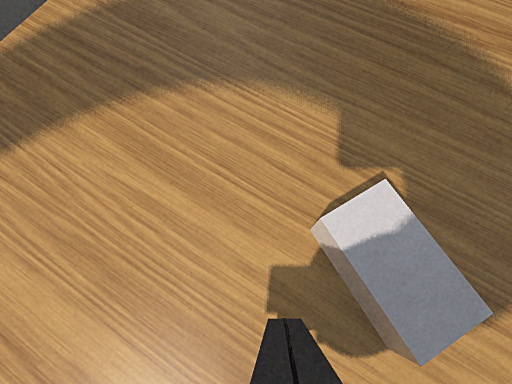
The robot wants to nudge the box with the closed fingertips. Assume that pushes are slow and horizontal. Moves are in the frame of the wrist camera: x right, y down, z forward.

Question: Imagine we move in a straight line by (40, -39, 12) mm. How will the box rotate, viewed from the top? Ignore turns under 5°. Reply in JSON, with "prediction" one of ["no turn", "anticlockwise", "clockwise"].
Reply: {"prediction": "clockwise"}

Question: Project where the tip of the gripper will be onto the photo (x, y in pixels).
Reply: (359, 244)

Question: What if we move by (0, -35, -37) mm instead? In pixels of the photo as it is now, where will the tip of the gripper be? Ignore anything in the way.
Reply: (295, 284)
